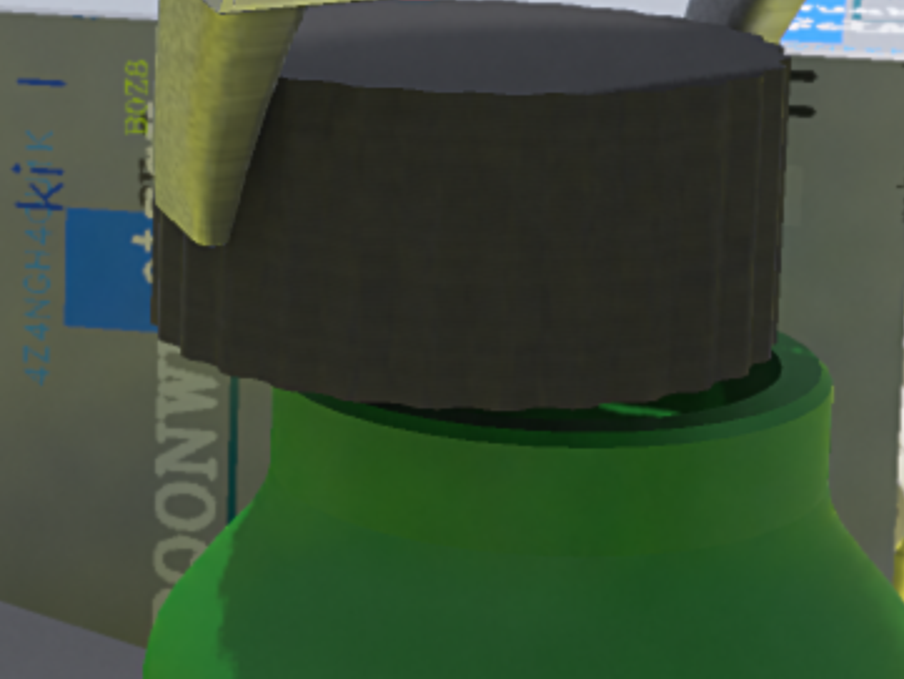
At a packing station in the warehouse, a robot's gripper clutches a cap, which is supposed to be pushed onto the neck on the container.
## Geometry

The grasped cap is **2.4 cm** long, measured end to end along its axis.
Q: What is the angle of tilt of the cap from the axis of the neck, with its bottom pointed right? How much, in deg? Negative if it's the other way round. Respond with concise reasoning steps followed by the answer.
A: Bottom at (464, 322)
20 mm back along its center line: (472, 92)
If it were straight, that would be at (471, 92)
The difference has a component of 0.7 px right
At about 11.77 px/mm, that's 0.7 / 11.77 = 0.1 mm
Its back end leans asin(0.1 / 20) = 0° that way
Answer: 0
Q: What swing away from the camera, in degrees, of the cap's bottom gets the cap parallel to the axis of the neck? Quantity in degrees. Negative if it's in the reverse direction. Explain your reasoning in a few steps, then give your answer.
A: Bottom at (464, 322)
20 mm back along its center line: (472, 92)
If it were straight, that would be at (471, 92)
The difference has a component of 0.1 px away from the camera
At about 2.02 px/mm, that's 0.1 / 2.02 = 0.0 mm
Its back end leans asin(0.0 / 20) = 0° that way
Answer: 0
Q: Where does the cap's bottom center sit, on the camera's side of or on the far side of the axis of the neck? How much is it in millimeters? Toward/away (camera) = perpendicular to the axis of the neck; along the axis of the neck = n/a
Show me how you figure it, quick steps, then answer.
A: Bottom at (464, 322), neck at (552, 354)
Gap along the axis ≈ 3.8 mm
Pushed straight on, it lands at (462, 365)
Its miss has a component of 14.9 px towards the camera
Scale that way ≈ 3.06 px/mm
Offset = 14.9 / 3.06 = 4.9 mm
Answer: 4.9 mm to the camera's side
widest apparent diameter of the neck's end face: 534 px
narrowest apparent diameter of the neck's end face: 141 px
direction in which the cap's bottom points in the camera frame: [-0.04, 0.99, 0.12]
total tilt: 0°
